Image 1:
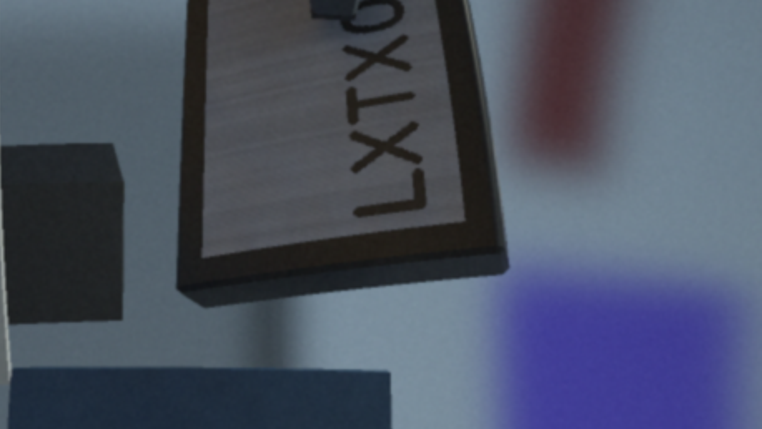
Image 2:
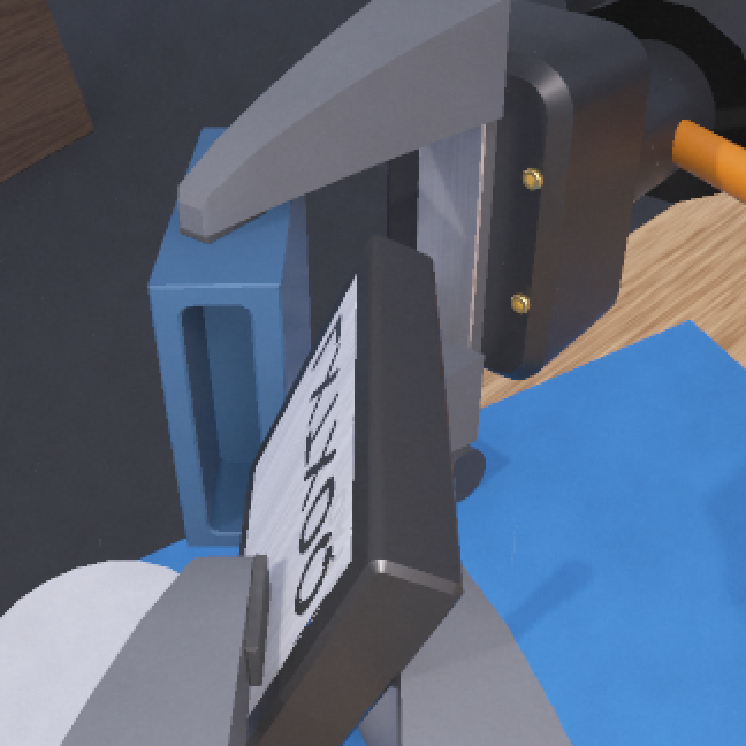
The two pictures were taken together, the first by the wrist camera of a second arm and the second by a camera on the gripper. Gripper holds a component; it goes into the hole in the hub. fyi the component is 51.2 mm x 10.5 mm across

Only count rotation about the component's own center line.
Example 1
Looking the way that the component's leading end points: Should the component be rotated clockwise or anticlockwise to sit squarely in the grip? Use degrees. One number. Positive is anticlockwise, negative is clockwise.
+25
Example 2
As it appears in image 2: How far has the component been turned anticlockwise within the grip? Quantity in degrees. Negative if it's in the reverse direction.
-25
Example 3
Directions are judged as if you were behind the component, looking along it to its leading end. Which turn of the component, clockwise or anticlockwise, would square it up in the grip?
anticlockwise
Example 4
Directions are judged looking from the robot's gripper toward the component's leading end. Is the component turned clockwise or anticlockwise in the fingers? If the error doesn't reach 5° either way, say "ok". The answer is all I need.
clockwise
